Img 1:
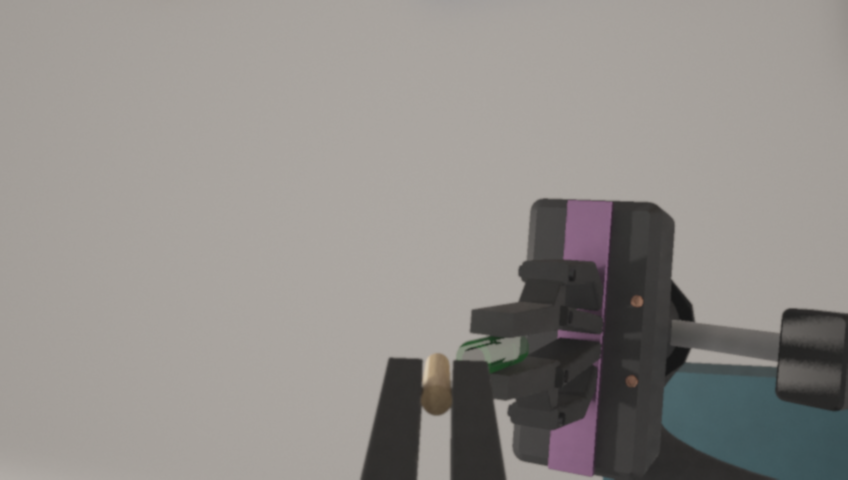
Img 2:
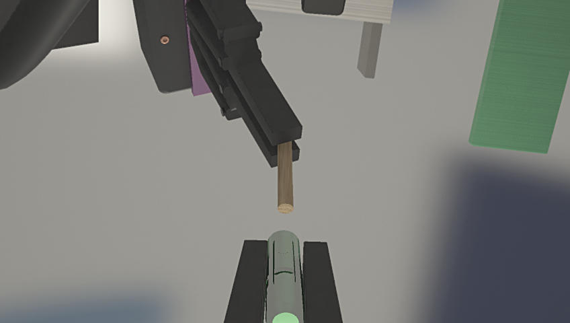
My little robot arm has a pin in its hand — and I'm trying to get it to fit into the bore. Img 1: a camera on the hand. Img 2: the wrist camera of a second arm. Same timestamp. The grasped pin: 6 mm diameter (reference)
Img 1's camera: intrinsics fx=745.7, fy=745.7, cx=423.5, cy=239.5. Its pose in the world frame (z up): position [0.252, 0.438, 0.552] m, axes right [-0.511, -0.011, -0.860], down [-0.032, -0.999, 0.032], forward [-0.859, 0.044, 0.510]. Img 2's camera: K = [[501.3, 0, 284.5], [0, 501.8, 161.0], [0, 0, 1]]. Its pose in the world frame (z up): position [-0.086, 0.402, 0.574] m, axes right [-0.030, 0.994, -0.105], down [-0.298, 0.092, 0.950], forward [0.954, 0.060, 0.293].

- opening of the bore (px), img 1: (473,359)
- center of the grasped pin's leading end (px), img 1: (437,364)
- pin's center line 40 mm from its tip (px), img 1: (436,397)
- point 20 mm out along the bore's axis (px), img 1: (445,367)
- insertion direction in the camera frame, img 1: [0.42, 0.03, 0.91]
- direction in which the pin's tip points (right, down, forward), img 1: [0.02, 0.01, 1.00]
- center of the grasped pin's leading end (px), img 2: (285,208)
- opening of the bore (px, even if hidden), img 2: (283,244)
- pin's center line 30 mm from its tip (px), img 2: (284,151)
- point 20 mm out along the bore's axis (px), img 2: (282,214)
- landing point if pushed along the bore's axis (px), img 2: (287,244)
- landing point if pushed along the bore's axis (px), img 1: (473,354)
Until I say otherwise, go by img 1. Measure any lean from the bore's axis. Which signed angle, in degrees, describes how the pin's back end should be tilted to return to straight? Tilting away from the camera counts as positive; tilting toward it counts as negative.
+22°
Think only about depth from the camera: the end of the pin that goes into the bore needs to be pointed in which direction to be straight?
Toward the camera
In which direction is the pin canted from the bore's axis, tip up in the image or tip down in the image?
up
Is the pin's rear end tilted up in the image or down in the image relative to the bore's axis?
down
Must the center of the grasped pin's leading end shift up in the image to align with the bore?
no
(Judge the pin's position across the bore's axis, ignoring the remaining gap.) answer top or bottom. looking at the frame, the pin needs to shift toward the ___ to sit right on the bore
bottom
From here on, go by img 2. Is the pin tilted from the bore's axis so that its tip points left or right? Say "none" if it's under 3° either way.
none
